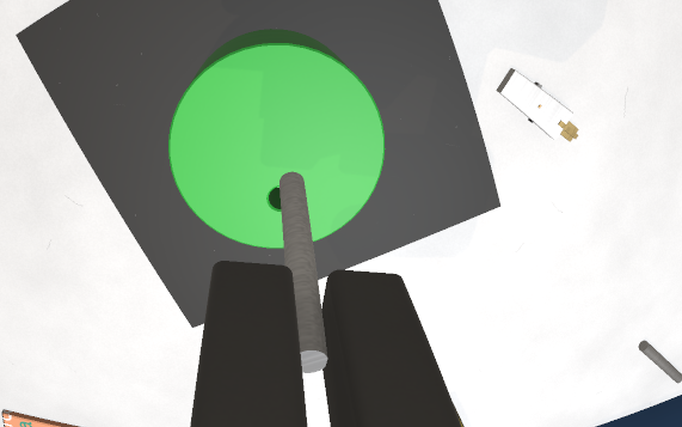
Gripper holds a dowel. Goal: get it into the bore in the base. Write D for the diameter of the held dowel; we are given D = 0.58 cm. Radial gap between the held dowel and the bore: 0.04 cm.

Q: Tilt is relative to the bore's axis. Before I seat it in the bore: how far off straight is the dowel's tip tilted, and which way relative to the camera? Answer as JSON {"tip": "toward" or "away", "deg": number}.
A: {"tip": "toward", "deg": 11}

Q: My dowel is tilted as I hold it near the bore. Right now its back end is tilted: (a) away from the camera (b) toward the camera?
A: a

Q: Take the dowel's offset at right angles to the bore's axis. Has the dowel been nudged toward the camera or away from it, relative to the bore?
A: Toward it

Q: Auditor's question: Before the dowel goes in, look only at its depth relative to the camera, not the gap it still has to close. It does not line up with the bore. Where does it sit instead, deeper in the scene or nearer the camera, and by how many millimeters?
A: Nearer the camera, 9.0 mm

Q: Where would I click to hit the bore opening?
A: (281, 198)

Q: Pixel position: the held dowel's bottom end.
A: (291, 182)

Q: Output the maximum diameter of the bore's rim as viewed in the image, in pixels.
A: 25 px

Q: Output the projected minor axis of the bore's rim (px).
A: 23 px

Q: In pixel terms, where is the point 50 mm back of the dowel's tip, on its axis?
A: (309, 354)

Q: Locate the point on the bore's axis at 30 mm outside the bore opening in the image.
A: (286, 256)

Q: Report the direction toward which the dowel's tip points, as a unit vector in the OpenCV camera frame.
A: [-0.01, -0.64, 0.77]

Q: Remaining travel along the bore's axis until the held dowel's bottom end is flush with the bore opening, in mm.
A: 12.3 mm

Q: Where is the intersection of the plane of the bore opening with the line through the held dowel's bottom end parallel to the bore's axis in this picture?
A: (289, 164)
